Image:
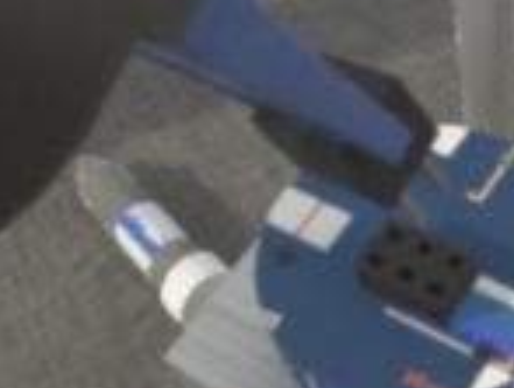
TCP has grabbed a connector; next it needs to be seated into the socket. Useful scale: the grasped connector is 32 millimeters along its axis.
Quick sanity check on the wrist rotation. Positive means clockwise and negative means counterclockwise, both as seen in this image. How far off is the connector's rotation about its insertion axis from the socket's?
5°
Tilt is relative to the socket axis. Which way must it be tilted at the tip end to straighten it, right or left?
left
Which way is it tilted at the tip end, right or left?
right
